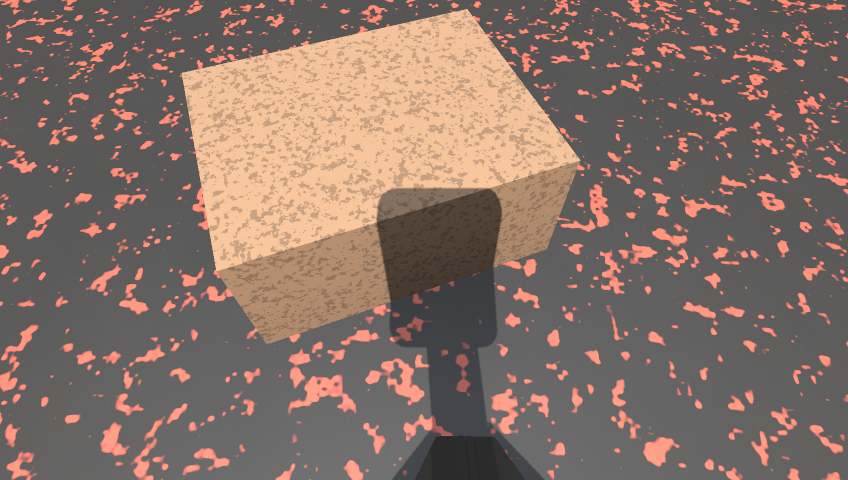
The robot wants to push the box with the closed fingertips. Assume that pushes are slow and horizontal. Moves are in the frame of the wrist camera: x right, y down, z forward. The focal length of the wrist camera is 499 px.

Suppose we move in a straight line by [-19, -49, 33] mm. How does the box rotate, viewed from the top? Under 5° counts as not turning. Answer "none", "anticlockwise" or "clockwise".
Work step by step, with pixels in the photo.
The push goes from [464, 442] to [396, 245].
In the photo, it goes mostly up.
The center of mass is at [373, 165]. Projected to the push's height, it's at [376, 191].
The push's line passes through the center of mass.
Pushing up, through the center of mass, slides it with almost no turn.
Answer: none
